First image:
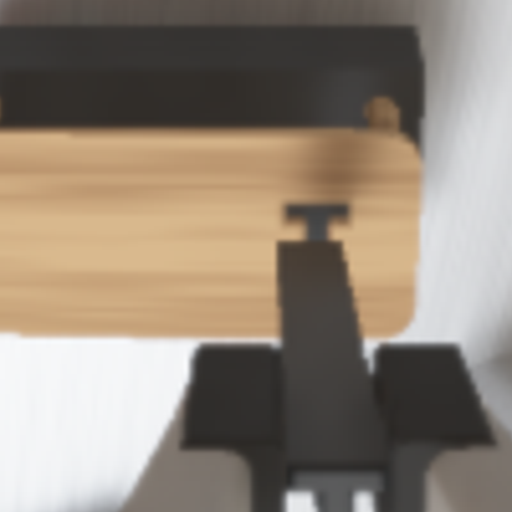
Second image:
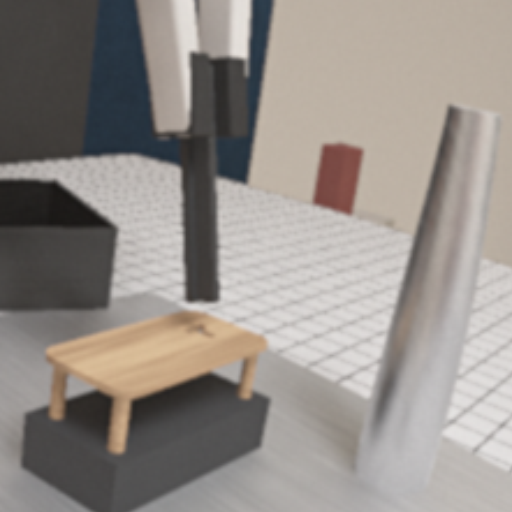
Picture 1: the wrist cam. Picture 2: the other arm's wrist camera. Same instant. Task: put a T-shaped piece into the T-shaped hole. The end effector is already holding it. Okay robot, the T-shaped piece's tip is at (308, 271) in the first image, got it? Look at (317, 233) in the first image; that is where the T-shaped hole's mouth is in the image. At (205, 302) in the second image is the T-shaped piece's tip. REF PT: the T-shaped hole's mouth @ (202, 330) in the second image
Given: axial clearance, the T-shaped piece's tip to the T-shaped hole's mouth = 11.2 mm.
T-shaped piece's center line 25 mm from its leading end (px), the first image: (314, 324)
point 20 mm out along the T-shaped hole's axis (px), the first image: (318, 299)
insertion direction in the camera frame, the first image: [0.03, -0.40, 0.91]
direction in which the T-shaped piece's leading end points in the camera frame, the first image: [0.00, -0.18, 0.98]
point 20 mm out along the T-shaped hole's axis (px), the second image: (210, 277)
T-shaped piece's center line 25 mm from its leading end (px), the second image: (203, 230)
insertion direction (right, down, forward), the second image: [-0.11, 0.91, 0.39]
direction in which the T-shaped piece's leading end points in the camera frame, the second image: [0.04, 0.97, 0.22]
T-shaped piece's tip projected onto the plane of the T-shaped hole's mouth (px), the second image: (200, 331)
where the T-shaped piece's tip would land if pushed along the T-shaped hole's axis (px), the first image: (308, 236)
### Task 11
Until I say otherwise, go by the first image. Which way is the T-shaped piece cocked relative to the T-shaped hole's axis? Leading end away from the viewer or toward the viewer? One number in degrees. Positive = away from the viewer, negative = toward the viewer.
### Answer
13
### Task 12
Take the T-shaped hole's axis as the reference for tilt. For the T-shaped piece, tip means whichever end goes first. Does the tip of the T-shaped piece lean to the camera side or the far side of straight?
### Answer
It leans to the far side, by 13°.
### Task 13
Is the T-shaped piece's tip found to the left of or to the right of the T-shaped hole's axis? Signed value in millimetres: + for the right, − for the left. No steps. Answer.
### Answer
-1
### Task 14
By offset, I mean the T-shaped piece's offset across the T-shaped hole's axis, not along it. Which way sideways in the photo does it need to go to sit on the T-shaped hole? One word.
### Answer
right
